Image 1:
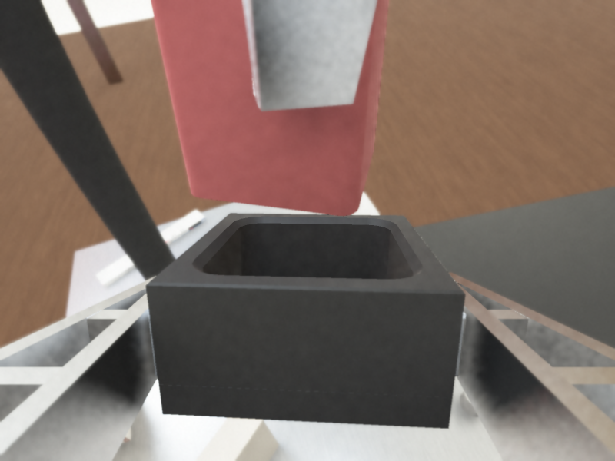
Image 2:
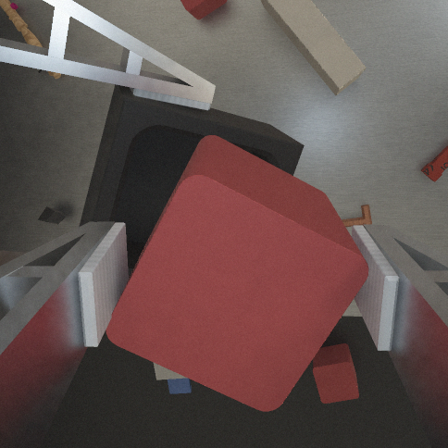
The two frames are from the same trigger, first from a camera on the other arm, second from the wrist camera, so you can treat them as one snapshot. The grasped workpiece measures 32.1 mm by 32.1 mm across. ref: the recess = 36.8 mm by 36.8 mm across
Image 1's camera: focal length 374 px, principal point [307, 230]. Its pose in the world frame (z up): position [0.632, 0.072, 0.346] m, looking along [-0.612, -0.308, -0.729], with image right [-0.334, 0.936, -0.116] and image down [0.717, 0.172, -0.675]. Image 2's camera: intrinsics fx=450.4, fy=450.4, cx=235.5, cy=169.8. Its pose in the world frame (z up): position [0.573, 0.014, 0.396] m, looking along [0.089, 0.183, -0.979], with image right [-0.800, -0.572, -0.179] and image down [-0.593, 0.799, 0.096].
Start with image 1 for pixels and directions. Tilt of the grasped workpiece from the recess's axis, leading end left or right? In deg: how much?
Right, 1°

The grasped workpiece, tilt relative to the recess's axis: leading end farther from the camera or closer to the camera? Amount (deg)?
Farther, 20°

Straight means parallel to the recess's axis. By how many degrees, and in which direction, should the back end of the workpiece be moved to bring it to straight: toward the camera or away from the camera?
20°, away from the camera

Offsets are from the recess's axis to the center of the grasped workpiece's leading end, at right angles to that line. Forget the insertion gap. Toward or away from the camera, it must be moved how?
Toward the camera

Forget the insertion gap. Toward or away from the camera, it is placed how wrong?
Too far away from the camera

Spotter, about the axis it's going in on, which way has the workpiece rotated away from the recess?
Clockwise

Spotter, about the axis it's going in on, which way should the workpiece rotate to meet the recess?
Counterclockwise

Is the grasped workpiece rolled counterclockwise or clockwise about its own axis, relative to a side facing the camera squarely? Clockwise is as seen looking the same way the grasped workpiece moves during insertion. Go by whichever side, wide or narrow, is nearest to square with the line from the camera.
Clockwise

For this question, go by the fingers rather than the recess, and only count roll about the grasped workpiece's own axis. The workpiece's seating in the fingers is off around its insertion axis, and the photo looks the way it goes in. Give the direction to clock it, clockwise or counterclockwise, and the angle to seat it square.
counterclockwise, 28°
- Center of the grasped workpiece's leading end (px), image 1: [291, 168]
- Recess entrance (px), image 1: [310, 239]
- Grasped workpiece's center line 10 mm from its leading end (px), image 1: [289, 121]
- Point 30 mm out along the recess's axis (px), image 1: [310, 85]
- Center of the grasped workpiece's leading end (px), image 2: [236, 224]
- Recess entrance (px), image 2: [194, 212]
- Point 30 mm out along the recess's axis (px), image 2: [230, 276]
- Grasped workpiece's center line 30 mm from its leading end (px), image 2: [234, 294]
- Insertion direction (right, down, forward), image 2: [-0.31, -0.33, 0.89]
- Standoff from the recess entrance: 14 mm
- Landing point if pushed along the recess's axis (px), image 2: [218, 200]
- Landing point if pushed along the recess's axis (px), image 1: [292, 232]

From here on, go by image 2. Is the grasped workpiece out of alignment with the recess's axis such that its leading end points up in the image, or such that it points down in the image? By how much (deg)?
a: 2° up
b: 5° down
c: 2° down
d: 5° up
b

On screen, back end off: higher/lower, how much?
Higher, 5°
